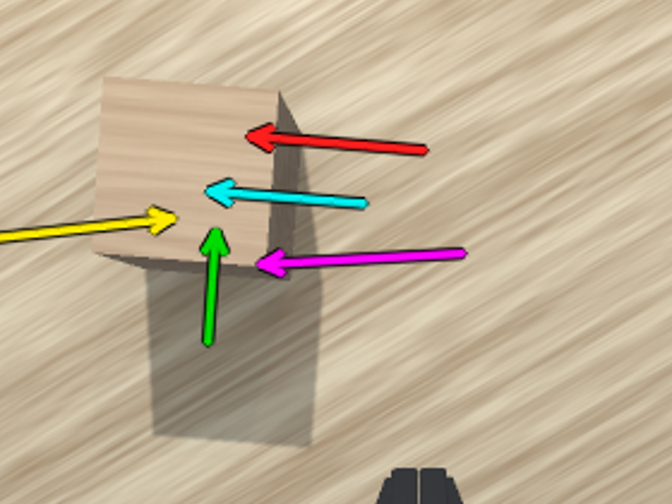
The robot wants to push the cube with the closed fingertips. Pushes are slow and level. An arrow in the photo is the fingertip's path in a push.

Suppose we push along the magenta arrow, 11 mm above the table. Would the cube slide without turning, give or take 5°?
No.
